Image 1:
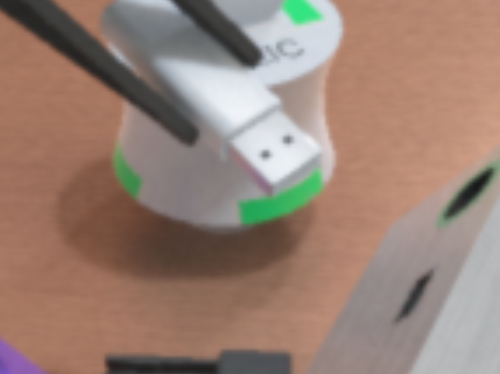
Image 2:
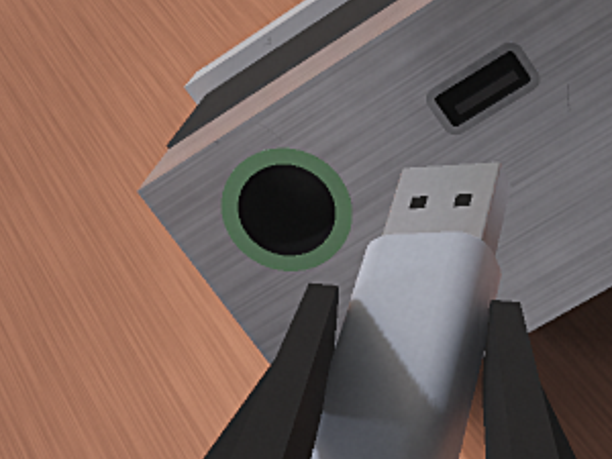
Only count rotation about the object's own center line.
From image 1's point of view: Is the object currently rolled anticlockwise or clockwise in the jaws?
clockwise
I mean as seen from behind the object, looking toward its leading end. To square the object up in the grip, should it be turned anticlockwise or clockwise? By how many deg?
clockwise, 22°
